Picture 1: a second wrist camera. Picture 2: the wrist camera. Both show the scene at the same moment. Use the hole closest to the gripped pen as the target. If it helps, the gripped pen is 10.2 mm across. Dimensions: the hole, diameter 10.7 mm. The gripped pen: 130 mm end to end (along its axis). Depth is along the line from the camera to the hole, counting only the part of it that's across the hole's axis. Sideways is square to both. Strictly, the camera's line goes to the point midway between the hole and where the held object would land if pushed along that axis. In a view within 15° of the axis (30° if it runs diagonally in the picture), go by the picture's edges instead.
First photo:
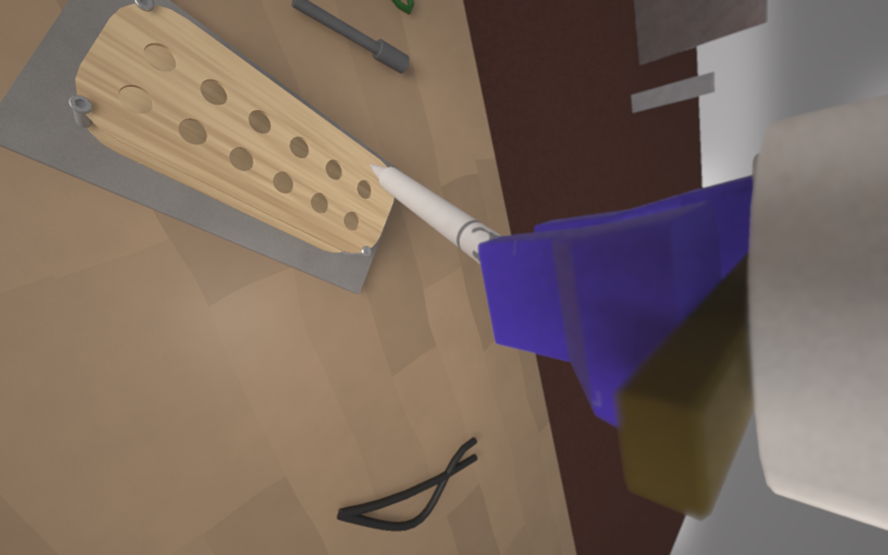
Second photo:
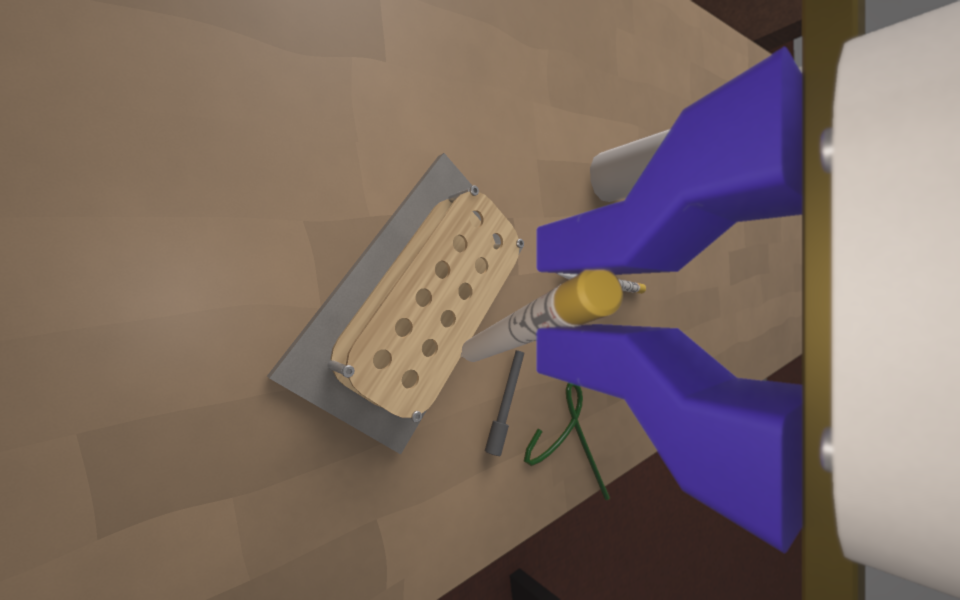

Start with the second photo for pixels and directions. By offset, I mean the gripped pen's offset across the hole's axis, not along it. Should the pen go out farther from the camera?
Yes
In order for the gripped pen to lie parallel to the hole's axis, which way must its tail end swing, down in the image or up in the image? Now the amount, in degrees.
down, 8°
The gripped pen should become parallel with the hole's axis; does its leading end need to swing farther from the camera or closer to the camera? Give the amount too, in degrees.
closer, 24°
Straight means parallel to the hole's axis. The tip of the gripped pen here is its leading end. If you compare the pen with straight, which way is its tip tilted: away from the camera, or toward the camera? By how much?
Away from the camera, 24 degrees
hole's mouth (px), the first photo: (334, 169)
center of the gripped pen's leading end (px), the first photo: (371, 165)
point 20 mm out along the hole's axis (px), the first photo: (352, 163)
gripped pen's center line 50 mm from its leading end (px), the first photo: (417, 198)
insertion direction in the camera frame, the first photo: [-0.67, -0.06, 0.74]
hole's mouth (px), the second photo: (430, 348)
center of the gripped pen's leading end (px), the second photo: (461, 355)
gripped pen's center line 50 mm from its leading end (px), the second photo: (489, 342)
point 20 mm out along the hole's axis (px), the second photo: (449, 351)
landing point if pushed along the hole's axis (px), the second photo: (425, 348)
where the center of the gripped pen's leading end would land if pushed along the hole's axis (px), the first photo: (336, 175)
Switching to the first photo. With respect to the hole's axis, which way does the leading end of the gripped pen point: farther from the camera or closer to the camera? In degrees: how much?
farther, 18°
